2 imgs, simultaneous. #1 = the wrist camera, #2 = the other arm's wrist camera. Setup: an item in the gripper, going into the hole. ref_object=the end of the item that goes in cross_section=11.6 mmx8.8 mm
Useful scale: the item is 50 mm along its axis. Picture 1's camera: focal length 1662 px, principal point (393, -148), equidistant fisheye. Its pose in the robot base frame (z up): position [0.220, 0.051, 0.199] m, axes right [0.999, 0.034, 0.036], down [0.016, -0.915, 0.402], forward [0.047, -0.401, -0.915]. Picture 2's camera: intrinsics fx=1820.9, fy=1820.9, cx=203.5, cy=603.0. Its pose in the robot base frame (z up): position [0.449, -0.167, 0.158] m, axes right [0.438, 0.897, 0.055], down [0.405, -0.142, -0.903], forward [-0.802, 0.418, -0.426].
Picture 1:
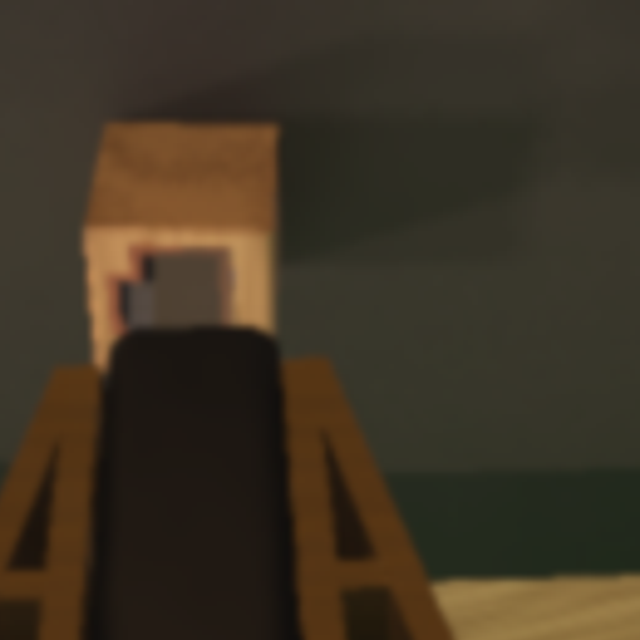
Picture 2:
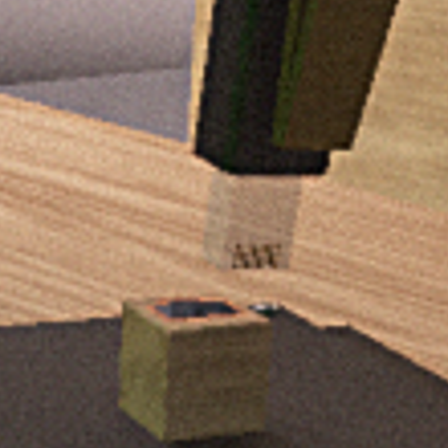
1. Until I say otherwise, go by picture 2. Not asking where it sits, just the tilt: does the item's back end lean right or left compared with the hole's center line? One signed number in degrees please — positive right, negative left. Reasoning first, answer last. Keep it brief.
Tip at (243, 264)
30 mm back along its center line: (275, 61)
If it were straight, that would be at (257, 59)
The difference has a component of 18.4 px right
At about 6.97 px/mm, that's 18.4 / 6.97 = 2.6 mm
Its back end leans asin(2.6 / 30) = 5° that way, so its tip points left
Answer: 5

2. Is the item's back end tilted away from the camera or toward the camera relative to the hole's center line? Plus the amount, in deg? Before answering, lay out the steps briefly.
If it were straight, the item would be seen about 75° from end-on
It's seen about 74° from end-on
Its back end leans 75 - 74 = 1° toward the camera, so its tip points away from the camera
Answer: Toward, 1°

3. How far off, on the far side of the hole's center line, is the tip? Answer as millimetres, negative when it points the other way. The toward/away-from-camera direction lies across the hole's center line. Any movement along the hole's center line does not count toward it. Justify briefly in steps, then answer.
Picture 2: tip at (243, 264), hole at (197, 310)
Picture 1: tip at (198, 303), hole at (181, 306)
Let g be the gap along the axis, d the offset away from picture 2's camera, and s the offset to the right in picture 2
s ≈ 6.6 mm
In picture 2 it looks 7.3 mm out along the axis: 0.96 g + 0.28 d = 7.3
In picture 1 it looks 1.4 mm across the axis (right is positive): -0.94 d + 0.35 s = 1.4
Solving: g = 7.3 mm, d = 1.0 mm
Answer: 1.0

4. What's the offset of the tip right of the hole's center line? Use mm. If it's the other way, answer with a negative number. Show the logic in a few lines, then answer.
Tip at (243, 264), hole at (197, 310)
Gap along the axis ≈ 7.3 mm
Pushed straight in, it lands at (240, 311)
Its miss has a component of 43.6 px right
Scale that way ≈ 6.57 px/mm
Offset = 43.6 / 6.57 = 6.6 mm
Answer: 6.6

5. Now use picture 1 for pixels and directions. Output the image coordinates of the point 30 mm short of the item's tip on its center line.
(199, 545)

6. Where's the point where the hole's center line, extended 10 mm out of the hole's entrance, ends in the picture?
(173, 378)

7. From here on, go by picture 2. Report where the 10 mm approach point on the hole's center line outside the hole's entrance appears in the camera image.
(200, 245)

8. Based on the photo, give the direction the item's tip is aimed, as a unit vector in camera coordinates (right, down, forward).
[-0.14, 0.88, 0.45]

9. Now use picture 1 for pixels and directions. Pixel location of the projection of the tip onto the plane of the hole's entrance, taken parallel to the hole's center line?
(203, 252)

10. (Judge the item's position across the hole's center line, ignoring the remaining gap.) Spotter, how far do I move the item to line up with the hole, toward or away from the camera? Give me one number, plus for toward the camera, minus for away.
-6.5 mm

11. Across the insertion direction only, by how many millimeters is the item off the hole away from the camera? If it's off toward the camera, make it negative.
-6.5 mm
